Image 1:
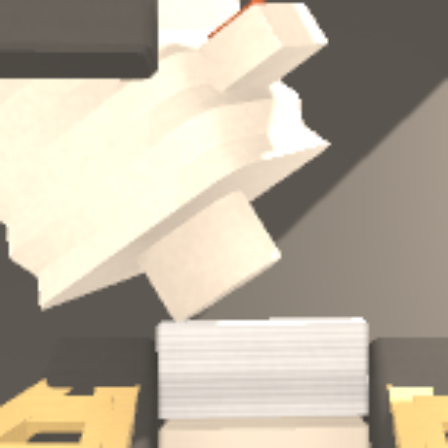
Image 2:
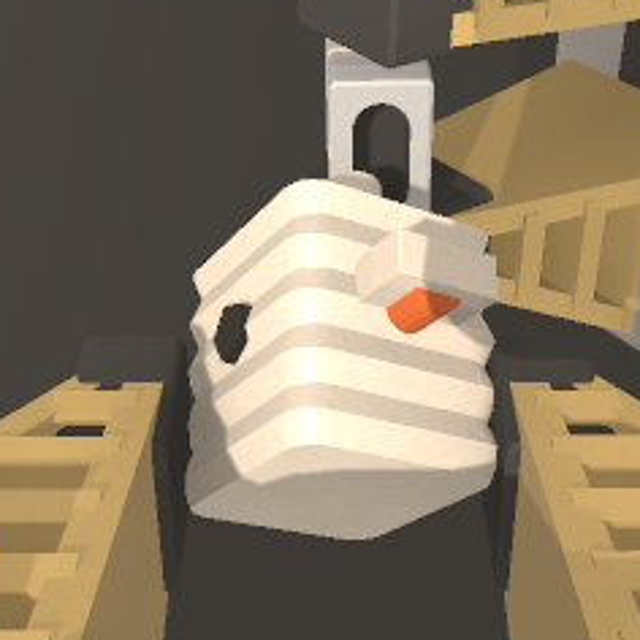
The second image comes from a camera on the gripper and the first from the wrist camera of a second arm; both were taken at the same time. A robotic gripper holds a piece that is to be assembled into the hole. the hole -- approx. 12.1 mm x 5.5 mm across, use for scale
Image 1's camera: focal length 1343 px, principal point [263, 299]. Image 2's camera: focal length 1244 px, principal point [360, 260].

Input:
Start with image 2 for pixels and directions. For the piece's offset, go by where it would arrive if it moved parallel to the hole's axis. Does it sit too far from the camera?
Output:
Yes.

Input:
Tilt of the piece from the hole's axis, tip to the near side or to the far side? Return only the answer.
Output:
near side

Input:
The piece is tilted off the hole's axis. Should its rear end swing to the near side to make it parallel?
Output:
yes

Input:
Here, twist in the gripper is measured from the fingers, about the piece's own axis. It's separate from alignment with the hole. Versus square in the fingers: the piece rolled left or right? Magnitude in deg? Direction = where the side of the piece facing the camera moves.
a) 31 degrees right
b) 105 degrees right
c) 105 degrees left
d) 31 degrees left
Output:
a

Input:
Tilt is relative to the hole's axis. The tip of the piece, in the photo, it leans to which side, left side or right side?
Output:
right

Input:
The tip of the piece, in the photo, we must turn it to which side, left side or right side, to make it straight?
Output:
left

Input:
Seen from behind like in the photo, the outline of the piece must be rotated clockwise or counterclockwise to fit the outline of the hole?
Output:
counterclockwise

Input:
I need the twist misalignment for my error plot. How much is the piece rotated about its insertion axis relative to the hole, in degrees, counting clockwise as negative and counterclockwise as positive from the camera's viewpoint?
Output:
-31°

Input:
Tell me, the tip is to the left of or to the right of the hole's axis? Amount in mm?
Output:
left, 4.5 mm

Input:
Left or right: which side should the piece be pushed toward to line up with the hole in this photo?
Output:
right
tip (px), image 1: [228, 291]
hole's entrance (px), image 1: [260, 320]
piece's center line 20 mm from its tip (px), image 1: [106, 91]
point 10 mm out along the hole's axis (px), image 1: [258, 198]
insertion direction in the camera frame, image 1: [0.02, 1.00, -0.04]
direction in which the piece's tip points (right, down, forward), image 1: [0.52, 0.85, -0.05]
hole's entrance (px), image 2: [381, 161]
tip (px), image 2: [336, 199]
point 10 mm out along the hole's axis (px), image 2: [387, 212]
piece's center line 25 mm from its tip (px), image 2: [336, 450]
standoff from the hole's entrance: 2.7 mm
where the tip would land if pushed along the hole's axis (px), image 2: [336, 185]
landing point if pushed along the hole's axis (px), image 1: [229, 322]

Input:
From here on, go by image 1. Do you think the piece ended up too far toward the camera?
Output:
No
